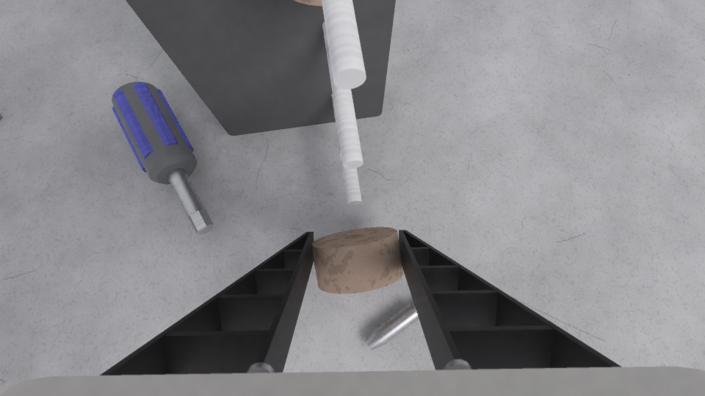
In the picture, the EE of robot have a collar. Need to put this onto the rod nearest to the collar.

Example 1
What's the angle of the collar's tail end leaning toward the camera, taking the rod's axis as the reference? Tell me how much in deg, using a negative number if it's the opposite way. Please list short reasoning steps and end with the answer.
If it were straight, the collar would be seen about 79° from end-on
It's seen about 101° from end-on
Its tail end leans 101 - 79 = 22° away from the camera, so its leading end points toward the camera
So: -22

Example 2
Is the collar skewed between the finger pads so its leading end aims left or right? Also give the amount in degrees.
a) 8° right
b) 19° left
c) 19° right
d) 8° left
d

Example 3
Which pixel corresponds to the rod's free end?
(354, 203)

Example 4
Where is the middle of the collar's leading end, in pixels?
(354, 236)

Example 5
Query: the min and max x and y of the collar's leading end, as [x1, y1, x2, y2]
[311, 227, 397, 248]

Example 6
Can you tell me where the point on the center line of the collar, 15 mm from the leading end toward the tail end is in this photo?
(358, 267)

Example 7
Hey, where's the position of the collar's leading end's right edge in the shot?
(396, 229)

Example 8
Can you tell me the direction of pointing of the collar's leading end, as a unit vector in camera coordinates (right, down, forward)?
[-0.16, -0.98, -0.08]

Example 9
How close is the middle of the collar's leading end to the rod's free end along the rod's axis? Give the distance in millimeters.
16.9 mm

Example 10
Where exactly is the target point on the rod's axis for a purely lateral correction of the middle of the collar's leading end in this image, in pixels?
(359, 236)

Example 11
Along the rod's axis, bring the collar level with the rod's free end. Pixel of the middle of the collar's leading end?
(349, 202)
